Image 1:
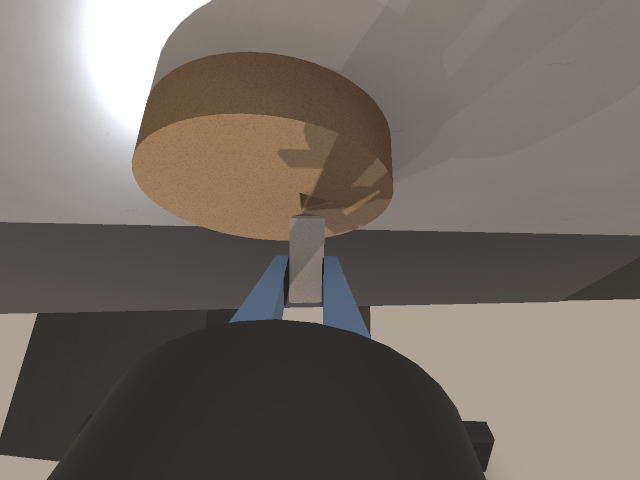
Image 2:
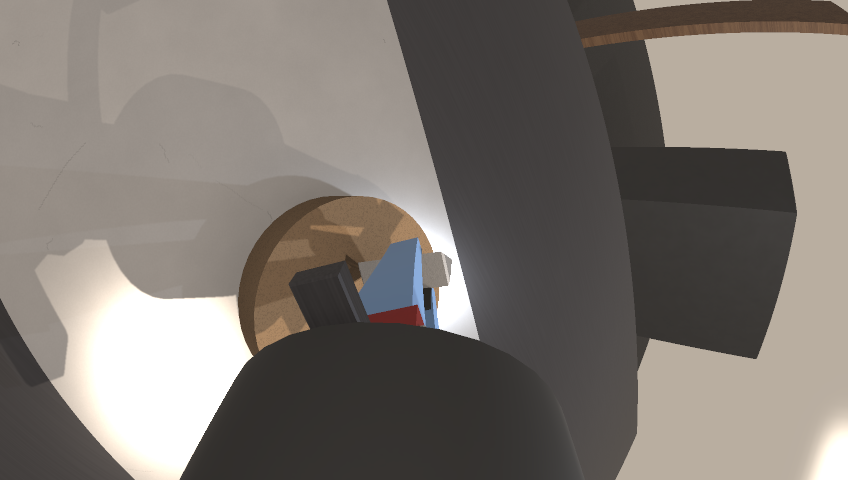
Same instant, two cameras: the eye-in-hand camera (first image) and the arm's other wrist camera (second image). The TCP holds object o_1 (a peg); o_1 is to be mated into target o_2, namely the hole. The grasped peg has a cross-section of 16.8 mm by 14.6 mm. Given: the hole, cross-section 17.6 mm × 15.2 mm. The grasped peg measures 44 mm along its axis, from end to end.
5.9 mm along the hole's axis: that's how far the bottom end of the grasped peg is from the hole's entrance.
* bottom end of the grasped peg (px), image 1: (306, 214)
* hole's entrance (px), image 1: (311, 202)
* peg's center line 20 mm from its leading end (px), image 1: (305, 254)
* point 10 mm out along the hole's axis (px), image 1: (310, 220)
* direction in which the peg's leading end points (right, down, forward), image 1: [0.03, -0.98, -0.19]
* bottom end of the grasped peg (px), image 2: (364, 275)
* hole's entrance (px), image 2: (353, 271)
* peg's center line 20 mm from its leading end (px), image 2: (401, 271)
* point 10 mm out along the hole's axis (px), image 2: (364, 275)
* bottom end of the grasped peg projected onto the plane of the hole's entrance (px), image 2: (358, 273)
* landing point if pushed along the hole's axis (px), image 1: (307, 204)

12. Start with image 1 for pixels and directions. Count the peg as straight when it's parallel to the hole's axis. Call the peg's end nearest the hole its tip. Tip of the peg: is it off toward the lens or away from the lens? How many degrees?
Toward the lens, 32°

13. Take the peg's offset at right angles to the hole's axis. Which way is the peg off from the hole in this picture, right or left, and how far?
Left, 2.1 mm

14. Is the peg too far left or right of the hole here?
left

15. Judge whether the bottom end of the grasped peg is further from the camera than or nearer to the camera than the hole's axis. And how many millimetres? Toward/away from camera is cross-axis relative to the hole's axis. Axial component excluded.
2.5 mm further

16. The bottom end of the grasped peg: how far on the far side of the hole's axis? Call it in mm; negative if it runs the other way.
2.5

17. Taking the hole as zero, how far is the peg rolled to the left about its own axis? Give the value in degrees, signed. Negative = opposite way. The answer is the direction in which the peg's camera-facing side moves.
20
